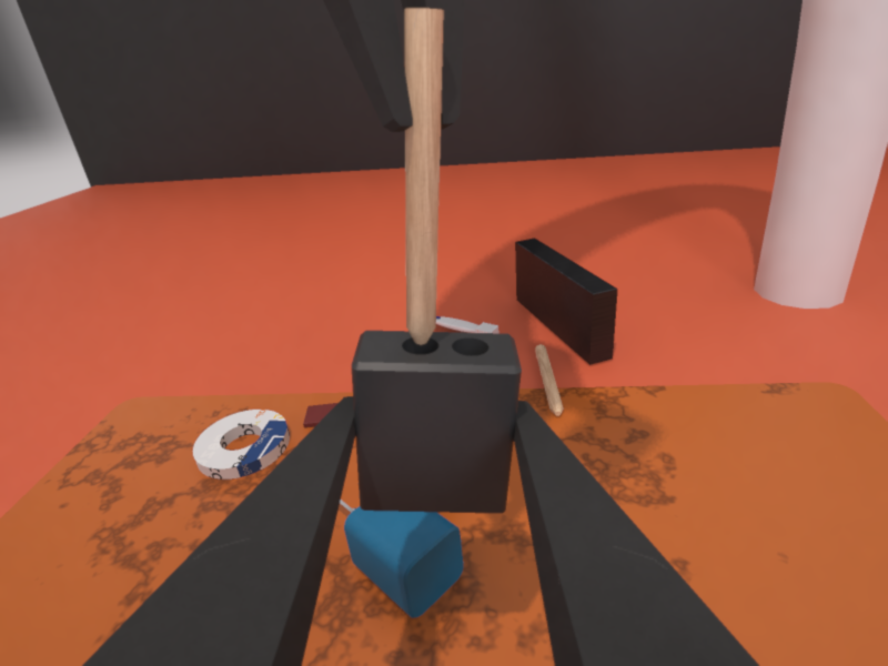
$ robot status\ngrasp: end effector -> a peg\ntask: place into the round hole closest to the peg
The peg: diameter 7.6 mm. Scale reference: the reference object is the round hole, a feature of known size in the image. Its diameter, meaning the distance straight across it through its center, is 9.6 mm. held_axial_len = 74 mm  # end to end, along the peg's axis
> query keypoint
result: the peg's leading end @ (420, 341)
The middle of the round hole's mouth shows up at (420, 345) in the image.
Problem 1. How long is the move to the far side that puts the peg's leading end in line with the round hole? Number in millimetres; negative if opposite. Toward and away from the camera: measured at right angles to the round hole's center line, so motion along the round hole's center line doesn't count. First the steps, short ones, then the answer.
Tip at (420, 341), round hole at (420, 345)
Gap along the axis ≈ 0.2 mm
Pushed straight in, it lands at (420, 341)
Its miss has a component of 3.5 px to the far side
Scale that way ≈ 1.87 px/mm
Offset = 3.5 / 1.87 = 1.9 mm
=> -1.9
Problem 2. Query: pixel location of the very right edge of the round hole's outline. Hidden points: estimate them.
(438, 345)
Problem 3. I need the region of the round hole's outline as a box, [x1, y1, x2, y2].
[401, 336, 438, 354]
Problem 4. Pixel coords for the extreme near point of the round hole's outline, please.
(420, 354)
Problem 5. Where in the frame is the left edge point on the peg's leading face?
(414, 341)
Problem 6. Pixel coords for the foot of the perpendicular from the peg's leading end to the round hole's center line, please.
(420, 344)
